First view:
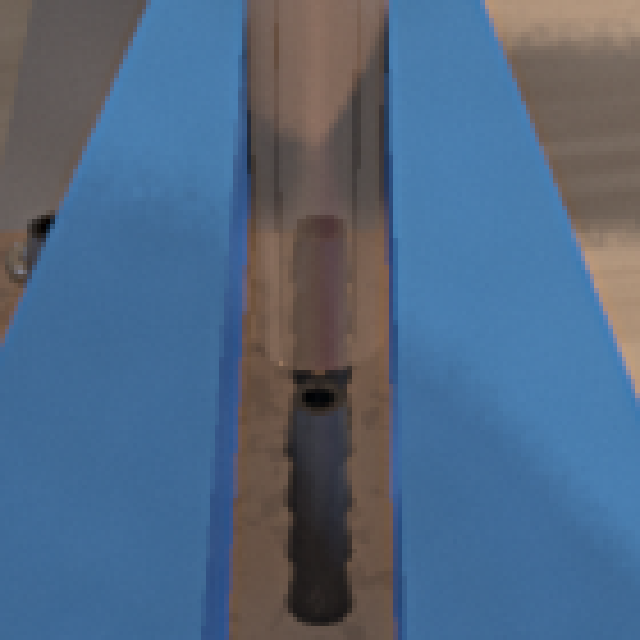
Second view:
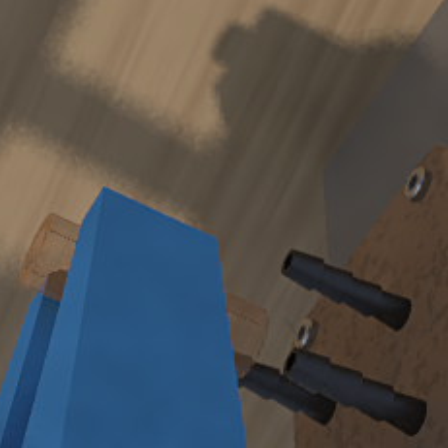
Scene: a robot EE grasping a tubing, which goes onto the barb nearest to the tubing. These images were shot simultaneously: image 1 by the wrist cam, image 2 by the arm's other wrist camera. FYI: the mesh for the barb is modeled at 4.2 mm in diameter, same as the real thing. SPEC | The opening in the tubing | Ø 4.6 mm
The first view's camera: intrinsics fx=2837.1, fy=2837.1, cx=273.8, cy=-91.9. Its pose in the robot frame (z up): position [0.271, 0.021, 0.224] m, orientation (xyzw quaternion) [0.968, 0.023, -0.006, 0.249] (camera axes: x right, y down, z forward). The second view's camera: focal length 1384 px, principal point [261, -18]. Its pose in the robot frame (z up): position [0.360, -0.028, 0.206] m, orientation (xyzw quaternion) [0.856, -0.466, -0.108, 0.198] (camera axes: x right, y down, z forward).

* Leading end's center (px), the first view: [318, 332]
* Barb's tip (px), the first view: [318, 398]
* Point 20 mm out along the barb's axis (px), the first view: [316, 117]
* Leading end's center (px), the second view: [251, 344]
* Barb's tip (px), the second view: [290, 361]
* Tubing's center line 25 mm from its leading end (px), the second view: [42, 250]
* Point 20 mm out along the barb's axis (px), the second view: [126, 288]
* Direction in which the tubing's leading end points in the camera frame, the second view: [0.87, 0.45, 0.22]
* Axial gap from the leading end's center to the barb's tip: 4.9 mm
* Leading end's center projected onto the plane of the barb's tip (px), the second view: [290, 361]
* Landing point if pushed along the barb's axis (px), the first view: [318, 398]
